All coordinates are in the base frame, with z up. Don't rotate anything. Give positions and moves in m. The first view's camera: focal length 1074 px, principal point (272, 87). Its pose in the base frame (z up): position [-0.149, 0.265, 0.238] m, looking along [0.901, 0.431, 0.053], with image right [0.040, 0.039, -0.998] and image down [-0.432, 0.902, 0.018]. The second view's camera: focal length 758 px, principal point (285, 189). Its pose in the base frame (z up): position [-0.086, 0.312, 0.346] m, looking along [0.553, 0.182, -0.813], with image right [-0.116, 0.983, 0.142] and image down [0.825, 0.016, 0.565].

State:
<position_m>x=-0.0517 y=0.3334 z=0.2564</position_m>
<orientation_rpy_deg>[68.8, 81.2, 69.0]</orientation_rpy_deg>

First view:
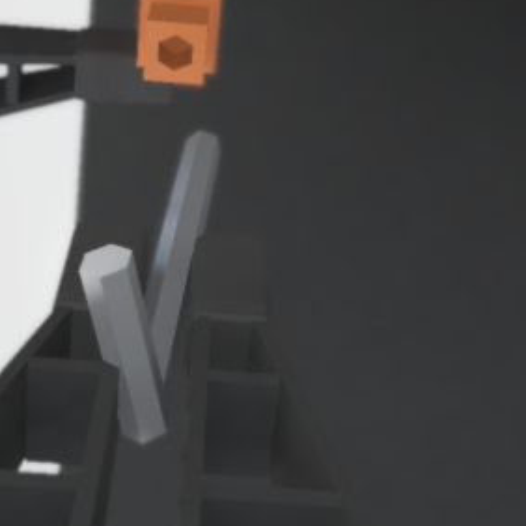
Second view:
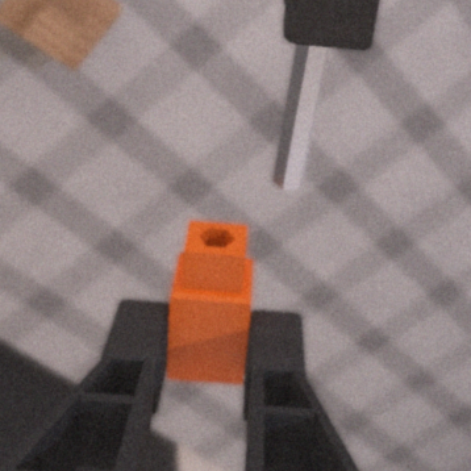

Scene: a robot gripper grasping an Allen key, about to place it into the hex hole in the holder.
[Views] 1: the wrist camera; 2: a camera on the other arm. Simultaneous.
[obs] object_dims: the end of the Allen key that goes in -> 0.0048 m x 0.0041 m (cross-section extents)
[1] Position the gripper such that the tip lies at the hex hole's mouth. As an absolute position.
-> x=-0.0445 y=0.3233 z=0.2603
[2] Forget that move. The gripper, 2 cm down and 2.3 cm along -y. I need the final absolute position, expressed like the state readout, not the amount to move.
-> x=-0.0517 y=0.3104 z=0.2364
